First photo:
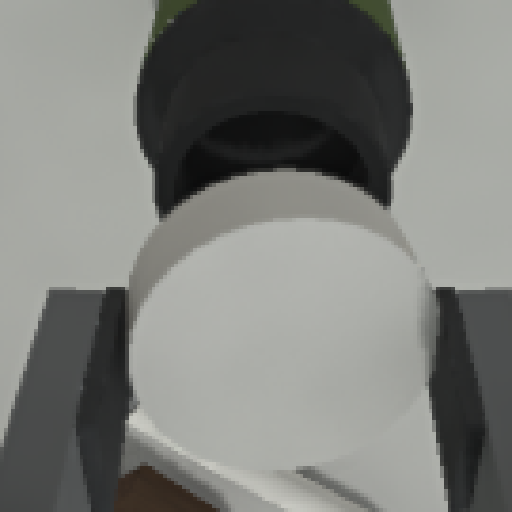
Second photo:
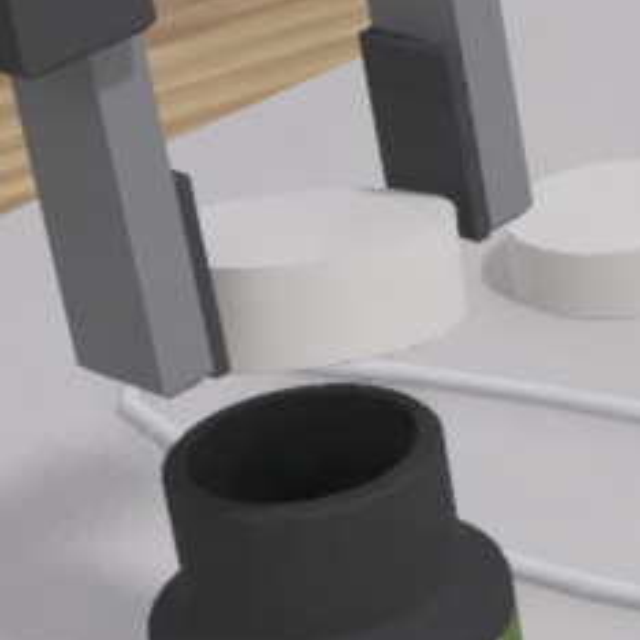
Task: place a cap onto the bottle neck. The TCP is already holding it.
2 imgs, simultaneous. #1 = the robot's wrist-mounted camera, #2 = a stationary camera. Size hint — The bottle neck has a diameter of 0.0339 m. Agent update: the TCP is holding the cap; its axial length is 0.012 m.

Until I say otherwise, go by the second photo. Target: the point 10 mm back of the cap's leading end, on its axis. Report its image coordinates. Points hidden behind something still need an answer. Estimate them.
(294, 245)
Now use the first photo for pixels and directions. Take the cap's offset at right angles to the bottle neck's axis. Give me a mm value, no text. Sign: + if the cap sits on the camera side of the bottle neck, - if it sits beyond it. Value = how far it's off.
-4.5
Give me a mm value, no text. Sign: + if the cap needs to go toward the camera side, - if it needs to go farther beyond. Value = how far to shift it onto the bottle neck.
4.5
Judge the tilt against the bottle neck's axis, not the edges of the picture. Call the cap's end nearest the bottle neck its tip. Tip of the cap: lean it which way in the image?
Right
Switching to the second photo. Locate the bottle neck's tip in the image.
(302, 446)
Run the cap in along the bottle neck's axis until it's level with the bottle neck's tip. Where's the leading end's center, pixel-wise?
(328, 455)
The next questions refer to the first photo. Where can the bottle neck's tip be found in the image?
(272, 196)
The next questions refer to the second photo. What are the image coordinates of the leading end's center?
(305, 328)
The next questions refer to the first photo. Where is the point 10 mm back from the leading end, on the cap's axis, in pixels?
(285, 345)
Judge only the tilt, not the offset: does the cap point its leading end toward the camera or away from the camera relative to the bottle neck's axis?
Away
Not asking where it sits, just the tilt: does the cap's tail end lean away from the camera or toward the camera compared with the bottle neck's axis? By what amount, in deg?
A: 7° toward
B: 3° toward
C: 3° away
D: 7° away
A
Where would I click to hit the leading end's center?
(273, 300)
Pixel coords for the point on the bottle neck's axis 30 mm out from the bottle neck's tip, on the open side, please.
(271, 344)
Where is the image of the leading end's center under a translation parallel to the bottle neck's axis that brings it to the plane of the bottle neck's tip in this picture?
(273, 222)
